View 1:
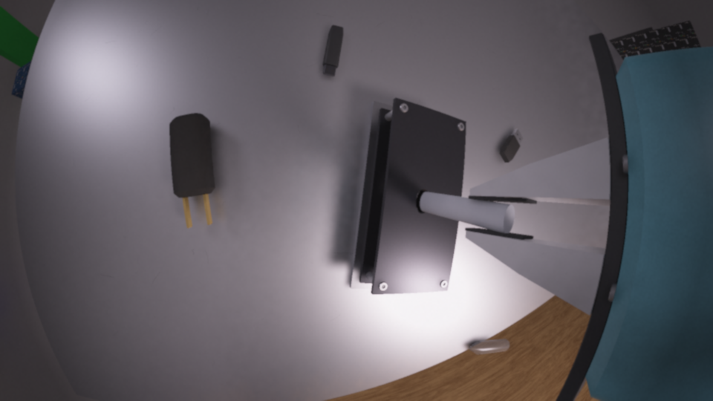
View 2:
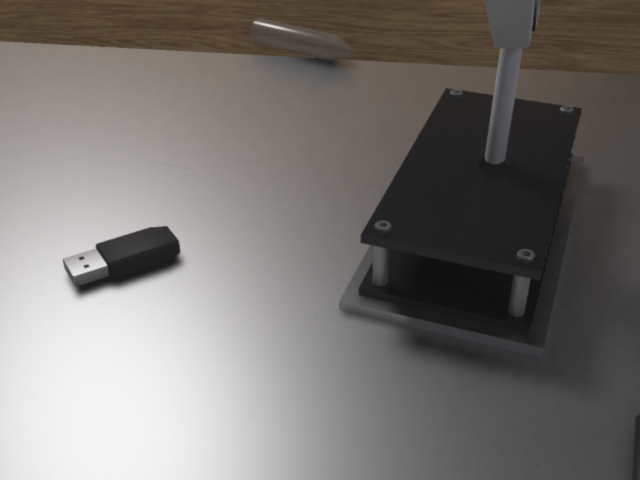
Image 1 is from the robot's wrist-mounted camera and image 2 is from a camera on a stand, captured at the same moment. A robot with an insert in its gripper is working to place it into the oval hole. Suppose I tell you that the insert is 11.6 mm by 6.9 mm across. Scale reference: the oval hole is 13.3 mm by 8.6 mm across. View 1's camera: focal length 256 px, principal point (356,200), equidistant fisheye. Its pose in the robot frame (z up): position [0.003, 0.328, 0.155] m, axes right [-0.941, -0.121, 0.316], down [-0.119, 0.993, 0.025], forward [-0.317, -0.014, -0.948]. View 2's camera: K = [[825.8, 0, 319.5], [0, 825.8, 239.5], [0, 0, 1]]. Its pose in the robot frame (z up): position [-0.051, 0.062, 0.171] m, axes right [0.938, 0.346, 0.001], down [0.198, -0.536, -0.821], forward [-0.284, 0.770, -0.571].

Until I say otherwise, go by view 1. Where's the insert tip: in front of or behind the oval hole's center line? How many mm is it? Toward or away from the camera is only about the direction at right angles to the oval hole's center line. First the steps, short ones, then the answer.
View 1: tip at (425,201), oval hole at (422,201)
View 2: tip at (495,157), oval hole at (493,163)
Let g be the gap along the axis, d the offset away from view 1's camera, and s the offset downward in view 1
s ≈ 0.1 mm
In view 1 it looks 1.3 mm out along the axis: 0.55 g + 0.84 d = 1.3
In view 2 it looks 2.3 mm out along the axis: 0.88 g + 0.02 d + 0.48 s = 2.3
Solving: g = 2.6 mm, d = -0.1 mm
Answer: in front, 0.1 mm

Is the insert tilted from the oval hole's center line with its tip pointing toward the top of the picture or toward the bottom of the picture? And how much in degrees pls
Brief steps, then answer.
Tip at (425,201)
50 mm back along its center line: (487,214)
If it were straight, that would be at (489,205)
The difference has a component of 9.8 px toward the bottom of the picture
At about 2.39 px/mm, that's 9.8 / 2.39 = 4.1 mm
Its tail end leans asin(4.1 / 50) = 5° that way, so its tip points toward the top of the picture
Answer: up, 5°

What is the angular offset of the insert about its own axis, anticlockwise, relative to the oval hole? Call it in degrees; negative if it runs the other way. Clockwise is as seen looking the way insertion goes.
+1

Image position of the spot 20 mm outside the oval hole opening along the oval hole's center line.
(443,202)

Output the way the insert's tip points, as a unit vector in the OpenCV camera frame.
[-0.30, -0.11, 0.95]

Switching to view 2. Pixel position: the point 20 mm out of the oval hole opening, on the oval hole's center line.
(500,112)

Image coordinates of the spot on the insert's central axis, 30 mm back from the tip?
(507,74)

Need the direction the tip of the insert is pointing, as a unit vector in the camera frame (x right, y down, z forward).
[-0.03, 0.86, 0.51]

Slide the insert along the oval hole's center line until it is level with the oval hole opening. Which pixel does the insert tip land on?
(494,163)

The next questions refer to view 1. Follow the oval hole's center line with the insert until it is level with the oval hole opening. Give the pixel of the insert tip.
(422,201)
